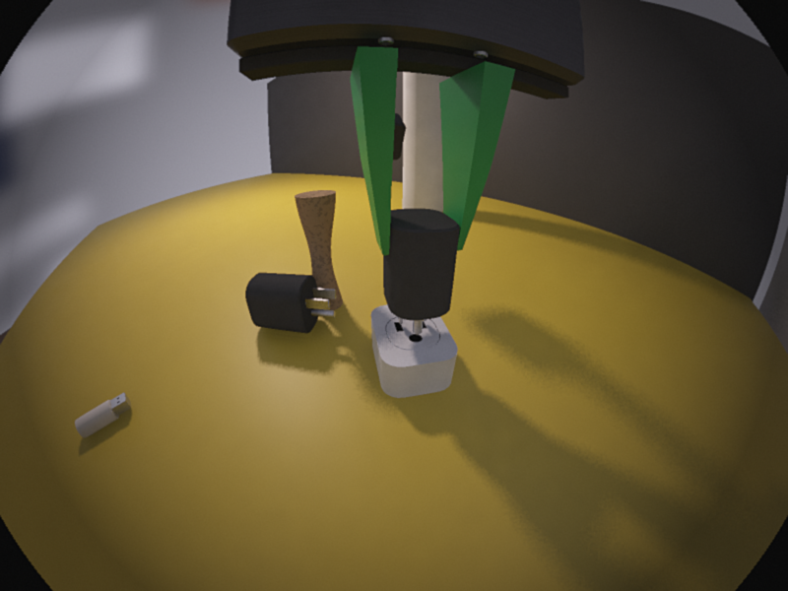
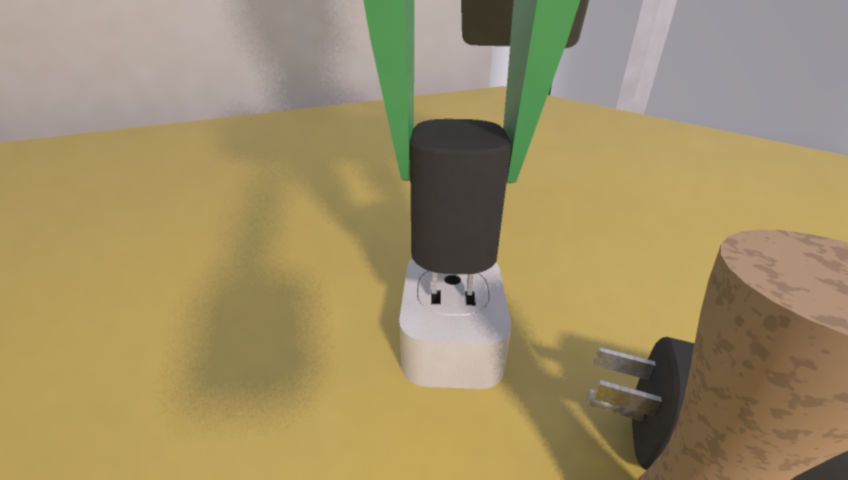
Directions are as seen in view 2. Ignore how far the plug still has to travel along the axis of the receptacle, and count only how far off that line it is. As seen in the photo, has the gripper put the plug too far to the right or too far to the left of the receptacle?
It has put it too far to the left.
